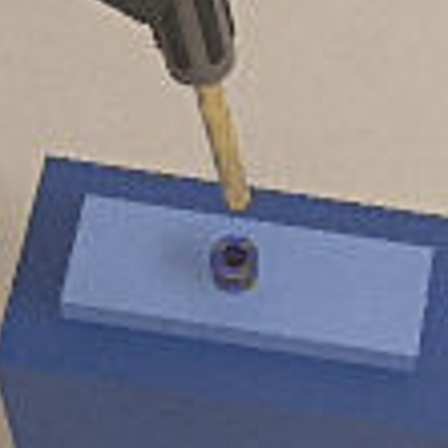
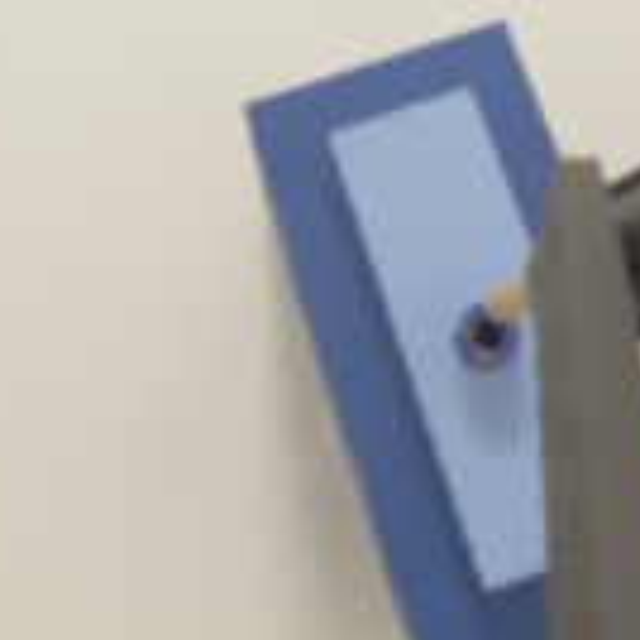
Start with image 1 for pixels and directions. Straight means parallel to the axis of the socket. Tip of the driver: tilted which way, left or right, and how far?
6° to the right

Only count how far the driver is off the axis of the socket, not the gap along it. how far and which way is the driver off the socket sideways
1.1 mm right

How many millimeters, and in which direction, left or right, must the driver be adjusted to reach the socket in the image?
1.1 mm, left
